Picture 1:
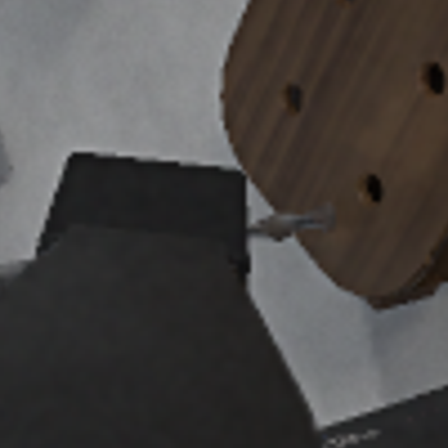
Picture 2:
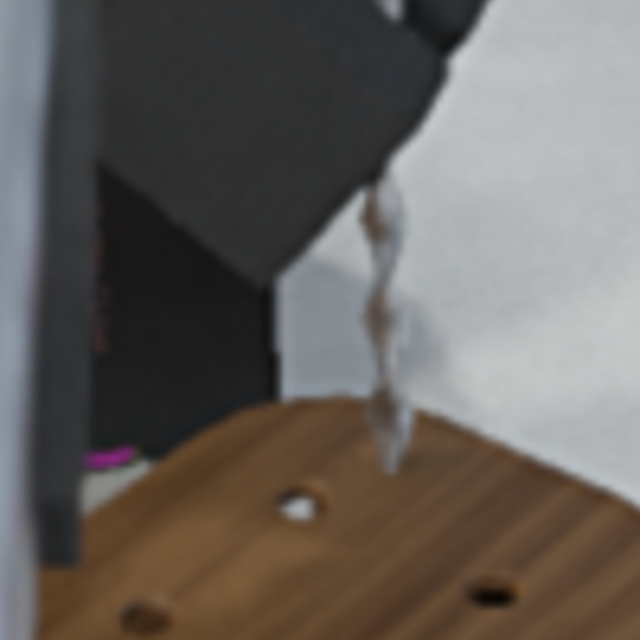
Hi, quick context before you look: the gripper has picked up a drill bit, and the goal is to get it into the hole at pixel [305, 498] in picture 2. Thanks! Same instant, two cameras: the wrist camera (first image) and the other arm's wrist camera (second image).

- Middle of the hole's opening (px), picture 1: [369, 190]
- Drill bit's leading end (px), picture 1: [331, 217]
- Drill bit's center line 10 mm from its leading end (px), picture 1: [274, 228]
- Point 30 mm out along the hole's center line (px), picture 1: [181, 224]
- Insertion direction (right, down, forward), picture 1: [0.78, -0.12, 0.61]
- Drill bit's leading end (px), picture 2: [389, 459]
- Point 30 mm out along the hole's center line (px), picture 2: [291, 165]
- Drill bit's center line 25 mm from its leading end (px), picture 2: [381, 186]
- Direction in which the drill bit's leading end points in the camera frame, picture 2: [0.04, 0.91, 0.42]
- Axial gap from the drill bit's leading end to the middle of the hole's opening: 1 mm
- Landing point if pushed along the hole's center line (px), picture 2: [390, 467]
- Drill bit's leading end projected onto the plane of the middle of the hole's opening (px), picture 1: [335, 216]

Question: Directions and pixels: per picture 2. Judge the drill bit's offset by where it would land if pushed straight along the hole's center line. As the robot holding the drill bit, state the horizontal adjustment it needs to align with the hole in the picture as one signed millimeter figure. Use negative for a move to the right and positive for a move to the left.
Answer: +7 mm

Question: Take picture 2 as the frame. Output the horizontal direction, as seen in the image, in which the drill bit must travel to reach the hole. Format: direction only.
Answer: left

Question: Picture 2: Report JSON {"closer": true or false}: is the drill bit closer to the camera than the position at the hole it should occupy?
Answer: {"closer": false}

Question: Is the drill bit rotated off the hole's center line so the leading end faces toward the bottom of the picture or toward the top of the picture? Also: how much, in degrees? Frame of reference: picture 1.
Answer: 0 degrees
